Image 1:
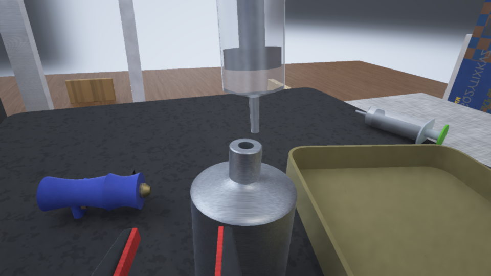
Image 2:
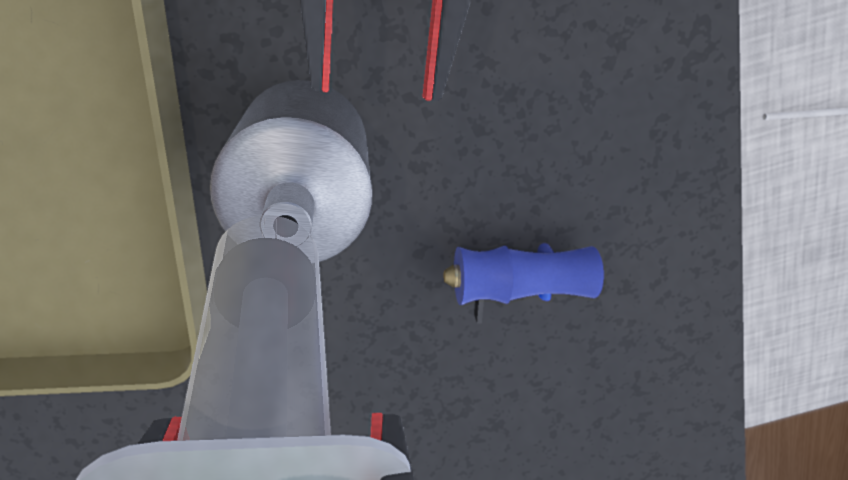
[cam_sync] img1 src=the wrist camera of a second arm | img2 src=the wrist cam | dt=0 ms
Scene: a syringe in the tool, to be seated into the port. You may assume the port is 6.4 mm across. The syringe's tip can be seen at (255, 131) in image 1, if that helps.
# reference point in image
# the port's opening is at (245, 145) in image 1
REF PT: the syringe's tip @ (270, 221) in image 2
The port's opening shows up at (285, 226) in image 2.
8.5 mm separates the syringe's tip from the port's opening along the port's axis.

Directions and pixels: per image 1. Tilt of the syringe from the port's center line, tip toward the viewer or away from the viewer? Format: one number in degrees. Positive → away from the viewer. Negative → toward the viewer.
-5

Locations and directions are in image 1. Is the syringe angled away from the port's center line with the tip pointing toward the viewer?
yes

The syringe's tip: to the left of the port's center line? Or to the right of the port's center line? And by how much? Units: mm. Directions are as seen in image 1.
right, 3.3 mm

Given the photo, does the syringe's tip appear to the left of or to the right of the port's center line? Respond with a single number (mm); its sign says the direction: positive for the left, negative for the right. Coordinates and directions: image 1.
-3.3

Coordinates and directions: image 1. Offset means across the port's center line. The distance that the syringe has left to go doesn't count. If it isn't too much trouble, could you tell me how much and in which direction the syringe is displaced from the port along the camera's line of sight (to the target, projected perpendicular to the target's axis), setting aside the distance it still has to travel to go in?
4.9 mm toward the camera

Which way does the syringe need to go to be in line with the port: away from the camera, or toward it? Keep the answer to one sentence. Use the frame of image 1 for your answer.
It needs to go away from the camera.

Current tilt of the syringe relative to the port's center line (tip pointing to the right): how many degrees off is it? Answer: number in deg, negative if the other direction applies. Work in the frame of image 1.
5

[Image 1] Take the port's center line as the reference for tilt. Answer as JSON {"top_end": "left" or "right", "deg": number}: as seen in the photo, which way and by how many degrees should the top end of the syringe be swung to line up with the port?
{"top_end": "right", "deg": 5}
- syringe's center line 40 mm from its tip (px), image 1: (250, 13)
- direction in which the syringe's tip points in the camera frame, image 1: [0.05, 0.93, 0.37]
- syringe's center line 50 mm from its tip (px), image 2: (260, 369)
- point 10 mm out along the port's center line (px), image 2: (281, 243)
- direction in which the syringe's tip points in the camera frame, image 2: [-0.18, -0.52, 0.83]
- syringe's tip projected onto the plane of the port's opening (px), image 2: (274, 207)
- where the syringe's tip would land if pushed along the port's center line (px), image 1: (253, 151)
